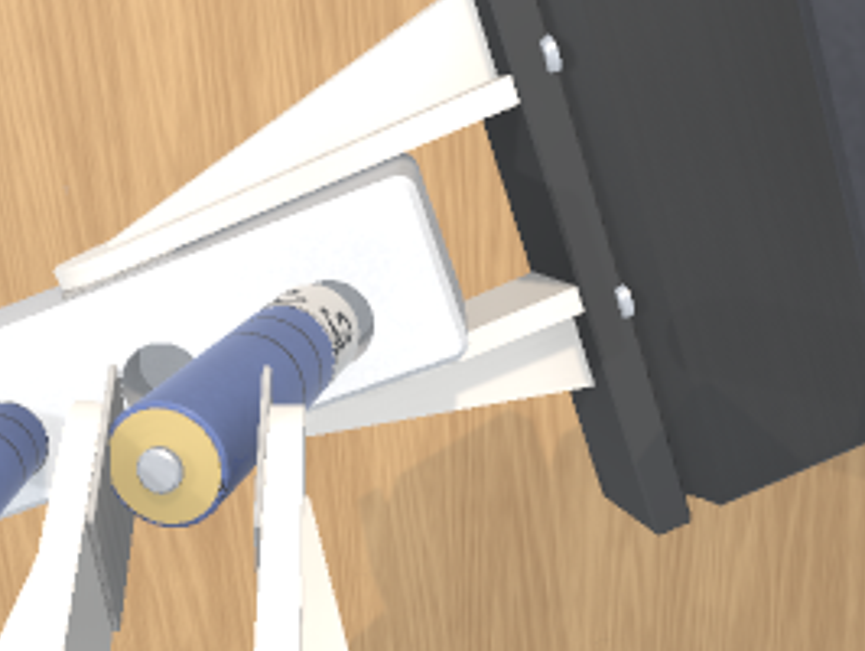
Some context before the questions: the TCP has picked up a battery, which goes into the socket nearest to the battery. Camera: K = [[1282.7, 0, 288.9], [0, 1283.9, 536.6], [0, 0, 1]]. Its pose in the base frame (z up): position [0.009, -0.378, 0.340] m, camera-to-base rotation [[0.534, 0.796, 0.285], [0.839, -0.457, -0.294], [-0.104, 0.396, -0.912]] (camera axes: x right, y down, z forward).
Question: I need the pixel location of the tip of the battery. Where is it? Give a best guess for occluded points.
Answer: (312, 331)
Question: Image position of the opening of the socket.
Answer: (329, 324)
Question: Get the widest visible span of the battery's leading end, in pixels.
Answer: 94
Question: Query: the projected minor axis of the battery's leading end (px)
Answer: 87
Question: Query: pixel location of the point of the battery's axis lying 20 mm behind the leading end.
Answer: (256, 382)
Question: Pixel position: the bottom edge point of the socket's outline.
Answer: (329, 368)
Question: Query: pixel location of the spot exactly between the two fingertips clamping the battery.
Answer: (197, 428)
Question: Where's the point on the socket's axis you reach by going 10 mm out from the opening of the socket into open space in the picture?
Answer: (323, 345)
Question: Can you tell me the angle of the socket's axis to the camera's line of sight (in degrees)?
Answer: 14
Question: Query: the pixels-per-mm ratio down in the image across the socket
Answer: 7.8
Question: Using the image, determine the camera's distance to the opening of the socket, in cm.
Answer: 16.3 cm
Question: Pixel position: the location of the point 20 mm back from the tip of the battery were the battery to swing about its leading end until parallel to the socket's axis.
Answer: (295, 384)
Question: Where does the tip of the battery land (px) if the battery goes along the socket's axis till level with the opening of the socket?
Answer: (327, 286)
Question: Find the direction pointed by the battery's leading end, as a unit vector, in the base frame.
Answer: [0.10, 0.15, -0.98]
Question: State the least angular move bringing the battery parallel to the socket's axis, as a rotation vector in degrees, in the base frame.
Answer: [-9, 6, 0]
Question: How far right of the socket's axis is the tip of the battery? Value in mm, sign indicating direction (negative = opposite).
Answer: -0.3
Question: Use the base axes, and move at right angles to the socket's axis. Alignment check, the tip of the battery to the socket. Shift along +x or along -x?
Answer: +x
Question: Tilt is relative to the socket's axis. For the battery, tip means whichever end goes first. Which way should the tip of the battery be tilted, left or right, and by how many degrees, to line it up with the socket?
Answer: Left, 11 degrees
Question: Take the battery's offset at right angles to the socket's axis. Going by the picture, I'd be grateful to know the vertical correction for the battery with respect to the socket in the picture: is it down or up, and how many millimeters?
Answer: Down, 4.8 mm
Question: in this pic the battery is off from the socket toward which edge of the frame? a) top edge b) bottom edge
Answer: a
